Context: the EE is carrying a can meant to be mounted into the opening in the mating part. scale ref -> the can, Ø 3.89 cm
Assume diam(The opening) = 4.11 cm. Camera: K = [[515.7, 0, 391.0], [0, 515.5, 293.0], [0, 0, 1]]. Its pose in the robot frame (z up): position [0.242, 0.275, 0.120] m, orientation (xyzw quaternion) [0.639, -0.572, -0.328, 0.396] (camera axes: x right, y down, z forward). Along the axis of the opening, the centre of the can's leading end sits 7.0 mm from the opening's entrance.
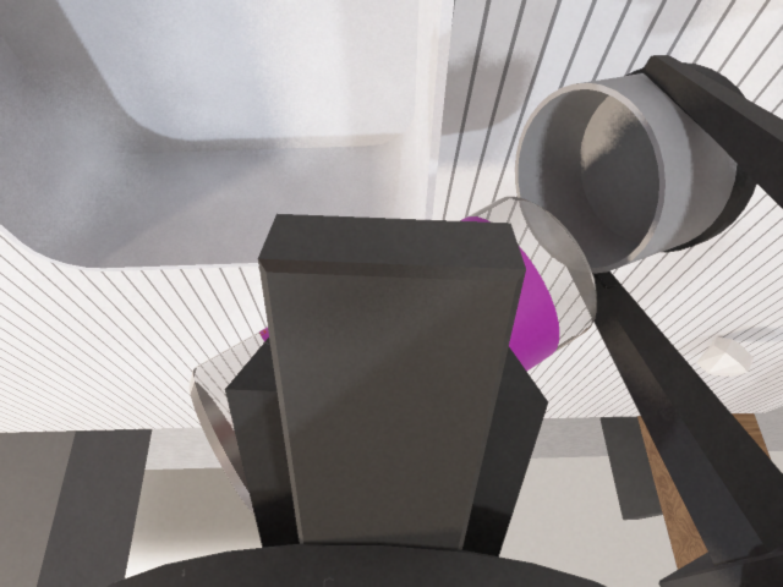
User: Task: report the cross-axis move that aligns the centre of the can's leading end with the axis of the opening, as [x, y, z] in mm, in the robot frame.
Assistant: [17.5, 2.0, -9.4]
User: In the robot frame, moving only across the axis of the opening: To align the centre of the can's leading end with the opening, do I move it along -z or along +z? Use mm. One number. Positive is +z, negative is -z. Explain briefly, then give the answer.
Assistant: Move toward the bottom of the picture ≈ -16.2 mm, along [-0.44, -0.32, 0.84]
Move to the far side ≈ -11.6 mm, along [-0.89, 0.28, -0.36]
z: -16.2 × 0.84 + -11.6 × -0.36 = -9.4 mm
Answer: -9.4
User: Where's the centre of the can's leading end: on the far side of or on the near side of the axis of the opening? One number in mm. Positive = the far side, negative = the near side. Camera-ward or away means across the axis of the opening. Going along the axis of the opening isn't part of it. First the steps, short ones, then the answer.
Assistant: Leading end at [542, 264], opening at [578, 183]
Gap along the axis ≈ 7.0 mm
Pushed straight in, it lands at [562, 257]
Its miss has a component of 35.9 px to the far side
Scale that way ≈ 3.09 px/mm
Offset = 35.9 / 3.09 = 11.6 mm
Answer: 11.6
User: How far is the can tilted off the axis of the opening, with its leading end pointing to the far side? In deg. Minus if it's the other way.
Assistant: -10
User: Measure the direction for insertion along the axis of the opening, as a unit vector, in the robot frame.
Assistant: [-0.12, -0.90, -0.41]
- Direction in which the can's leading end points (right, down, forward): [0.84, -0.48, 0.24]
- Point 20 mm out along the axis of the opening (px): [513, 200]
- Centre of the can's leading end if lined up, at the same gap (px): [556, 188]
